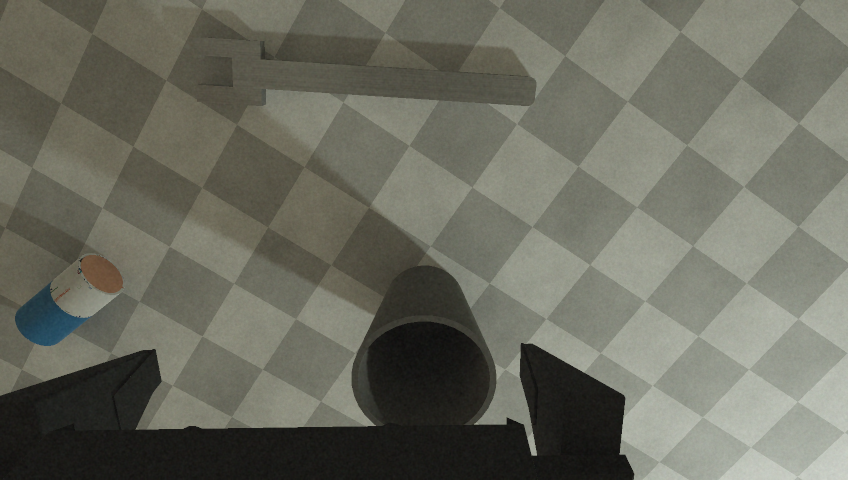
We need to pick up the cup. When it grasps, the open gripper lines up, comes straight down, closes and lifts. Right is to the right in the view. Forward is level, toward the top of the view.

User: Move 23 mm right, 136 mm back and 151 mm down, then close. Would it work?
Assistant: No

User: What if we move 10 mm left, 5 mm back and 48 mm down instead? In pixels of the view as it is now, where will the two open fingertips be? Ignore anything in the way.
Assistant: (194, 302) and (469, 298)
